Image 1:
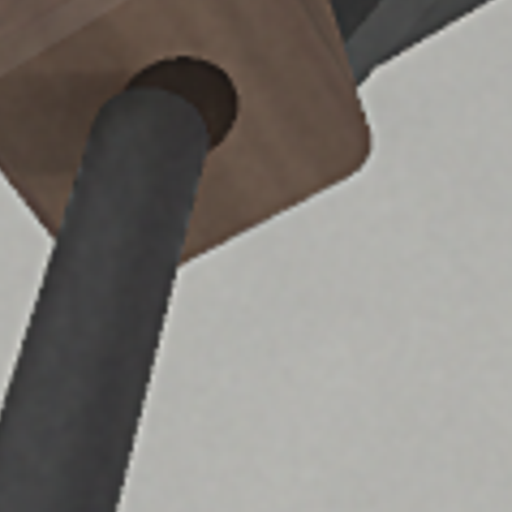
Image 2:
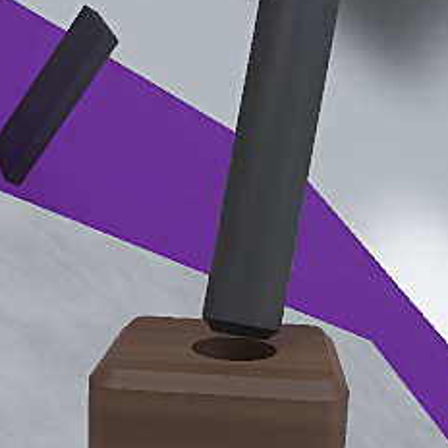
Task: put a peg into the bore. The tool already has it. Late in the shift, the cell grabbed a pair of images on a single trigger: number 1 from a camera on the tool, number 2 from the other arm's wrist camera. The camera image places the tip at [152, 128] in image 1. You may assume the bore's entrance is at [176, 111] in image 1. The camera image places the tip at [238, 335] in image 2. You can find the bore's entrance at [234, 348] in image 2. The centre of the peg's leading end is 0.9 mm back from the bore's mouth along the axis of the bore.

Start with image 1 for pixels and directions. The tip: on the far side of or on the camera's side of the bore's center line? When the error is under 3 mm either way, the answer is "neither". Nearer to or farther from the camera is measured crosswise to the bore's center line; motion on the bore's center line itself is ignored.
neither

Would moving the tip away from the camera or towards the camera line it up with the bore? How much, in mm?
0.3 mm towards

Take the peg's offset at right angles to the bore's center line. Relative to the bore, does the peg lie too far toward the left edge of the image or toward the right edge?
It lies too far toward the left edge.

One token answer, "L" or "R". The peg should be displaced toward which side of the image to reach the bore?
R

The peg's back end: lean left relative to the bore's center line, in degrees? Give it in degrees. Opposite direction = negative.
15
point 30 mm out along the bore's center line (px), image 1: [236, 414]
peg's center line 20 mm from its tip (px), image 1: [97, 321]
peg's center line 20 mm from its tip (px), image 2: [275, 135]
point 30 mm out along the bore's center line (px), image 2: [250, 21]
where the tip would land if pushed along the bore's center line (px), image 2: [238, 344]
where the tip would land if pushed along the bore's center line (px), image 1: [151, 121]

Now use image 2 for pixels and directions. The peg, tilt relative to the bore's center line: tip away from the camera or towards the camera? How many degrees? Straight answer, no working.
13 degrees towards

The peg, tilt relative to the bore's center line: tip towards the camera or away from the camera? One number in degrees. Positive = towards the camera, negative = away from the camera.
13
